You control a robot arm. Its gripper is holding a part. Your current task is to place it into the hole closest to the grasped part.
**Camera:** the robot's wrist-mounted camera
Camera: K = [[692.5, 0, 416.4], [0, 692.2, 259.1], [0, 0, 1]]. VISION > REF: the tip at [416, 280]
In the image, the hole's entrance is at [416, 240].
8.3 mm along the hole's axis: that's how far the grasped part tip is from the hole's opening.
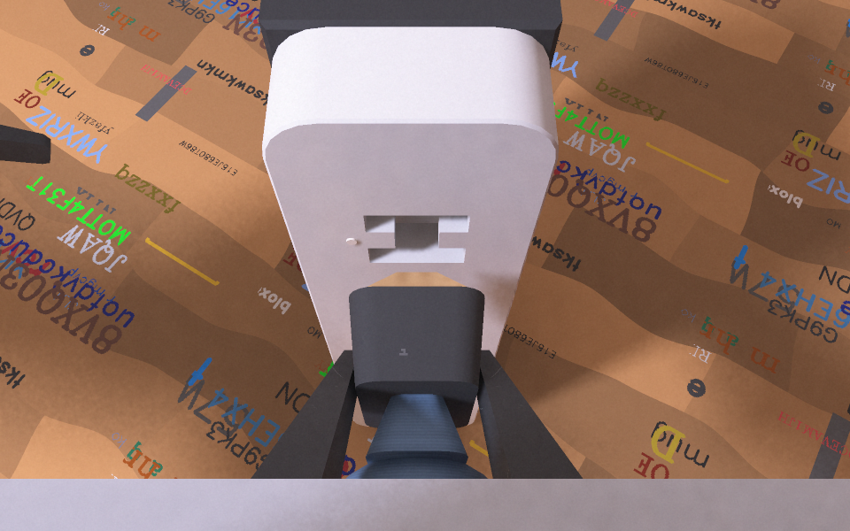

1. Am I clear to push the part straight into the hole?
Yes. It's lined up and straight, so push it straight in.

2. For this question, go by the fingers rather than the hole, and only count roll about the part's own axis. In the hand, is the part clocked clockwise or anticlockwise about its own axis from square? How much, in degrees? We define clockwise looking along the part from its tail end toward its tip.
0.0°
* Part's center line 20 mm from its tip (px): [416, 389]
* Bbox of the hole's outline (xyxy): [364, 215, 469, 262]
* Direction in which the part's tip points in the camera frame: [0.00, -0.89, 0.45]
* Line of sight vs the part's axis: 65.3°
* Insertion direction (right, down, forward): [0.00, -0.89, 0.45]
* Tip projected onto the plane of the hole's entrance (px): [416, 240]
